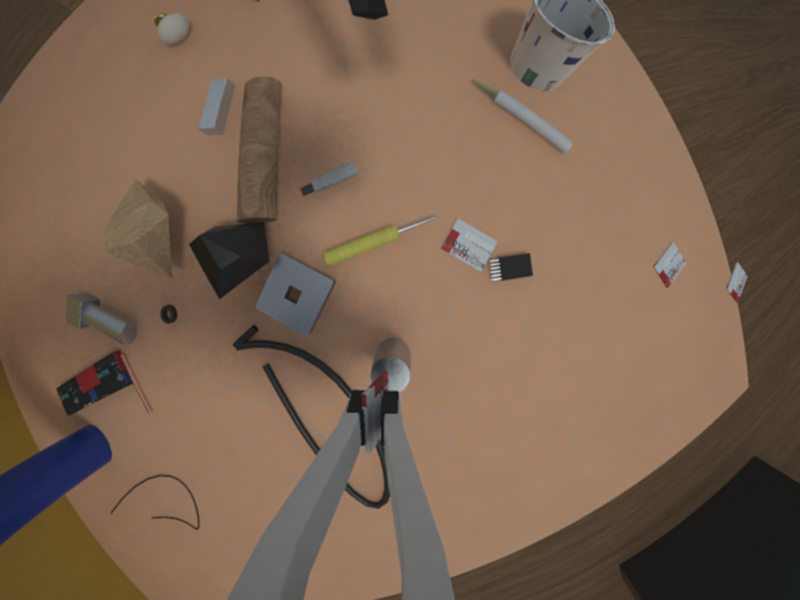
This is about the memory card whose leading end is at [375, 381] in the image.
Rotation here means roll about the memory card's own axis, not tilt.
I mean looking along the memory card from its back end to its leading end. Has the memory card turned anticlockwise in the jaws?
Yes

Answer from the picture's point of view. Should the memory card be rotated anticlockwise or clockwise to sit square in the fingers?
Anticlockwise
